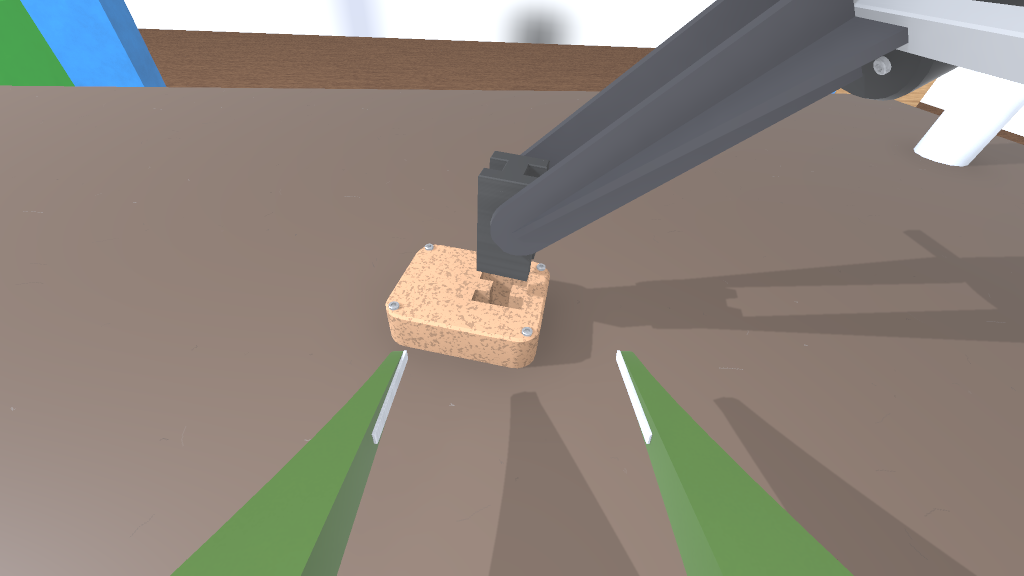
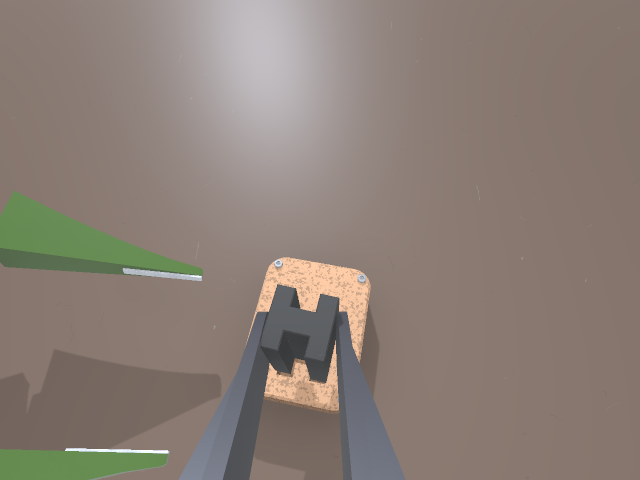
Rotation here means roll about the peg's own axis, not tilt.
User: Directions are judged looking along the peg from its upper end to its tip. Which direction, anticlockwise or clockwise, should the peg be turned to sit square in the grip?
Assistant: anticlockwise

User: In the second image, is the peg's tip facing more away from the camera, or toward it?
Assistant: away
